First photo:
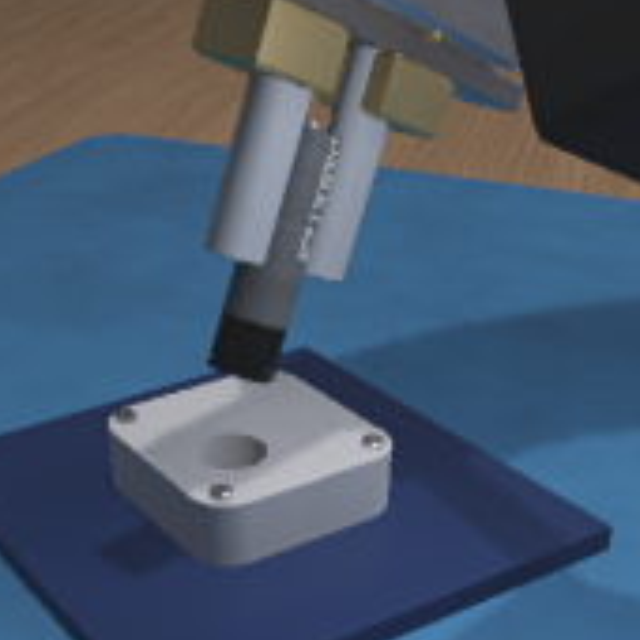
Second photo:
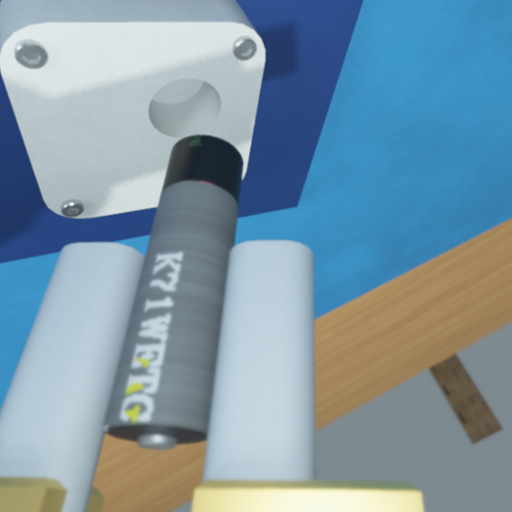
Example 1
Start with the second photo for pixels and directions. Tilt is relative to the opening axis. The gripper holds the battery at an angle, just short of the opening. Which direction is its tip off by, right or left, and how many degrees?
Right, 23.5 degrees
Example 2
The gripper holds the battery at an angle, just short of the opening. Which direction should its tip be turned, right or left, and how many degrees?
Left, 23.5 degrees
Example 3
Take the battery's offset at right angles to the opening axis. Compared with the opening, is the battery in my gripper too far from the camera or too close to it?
It's too close to the camera.
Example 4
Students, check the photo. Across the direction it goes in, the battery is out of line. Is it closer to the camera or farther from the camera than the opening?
Closer
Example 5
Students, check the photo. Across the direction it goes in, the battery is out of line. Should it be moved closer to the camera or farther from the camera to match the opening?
Farther
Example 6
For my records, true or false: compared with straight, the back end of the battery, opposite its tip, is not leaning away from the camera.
True
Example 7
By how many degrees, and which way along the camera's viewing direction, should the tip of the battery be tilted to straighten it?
3.2° toward the camera
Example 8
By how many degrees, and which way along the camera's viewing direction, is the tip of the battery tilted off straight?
3.2° away from the camera
